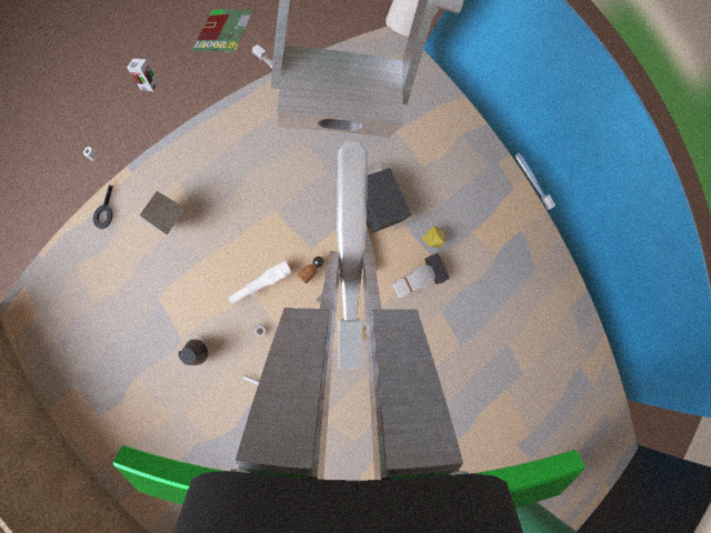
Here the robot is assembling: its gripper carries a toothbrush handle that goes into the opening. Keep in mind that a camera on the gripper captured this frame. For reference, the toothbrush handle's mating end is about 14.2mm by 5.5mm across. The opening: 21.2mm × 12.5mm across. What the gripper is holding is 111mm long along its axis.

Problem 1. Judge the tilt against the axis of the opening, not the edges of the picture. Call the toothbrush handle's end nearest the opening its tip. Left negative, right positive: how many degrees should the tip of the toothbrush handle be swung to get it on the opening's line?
1.6°
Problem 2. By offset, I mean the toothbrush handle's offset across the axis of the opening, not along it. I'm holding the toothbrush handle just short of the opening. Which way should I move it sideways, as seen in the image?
Left.
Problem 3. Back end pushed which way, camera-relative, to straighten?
Toward the camera.
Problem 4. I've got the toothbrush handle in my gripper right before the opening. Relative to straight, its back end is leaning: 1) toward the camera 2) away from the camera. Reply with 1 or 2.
2
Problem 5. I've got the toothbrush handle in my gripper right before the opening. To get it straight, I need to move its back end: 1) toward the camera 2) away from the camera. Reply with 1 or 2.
1
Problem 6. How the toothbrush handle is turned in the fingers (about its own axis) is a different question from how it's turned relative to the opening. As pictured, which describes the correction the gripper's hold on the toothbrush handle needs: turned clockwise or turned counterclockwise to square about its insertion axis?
It needs to be turned counterclockwise.
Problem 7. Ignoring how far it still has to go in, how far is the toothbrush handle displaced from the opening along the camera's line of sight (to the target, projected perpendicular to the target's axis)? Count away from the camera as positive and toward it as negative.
+2.9 mm
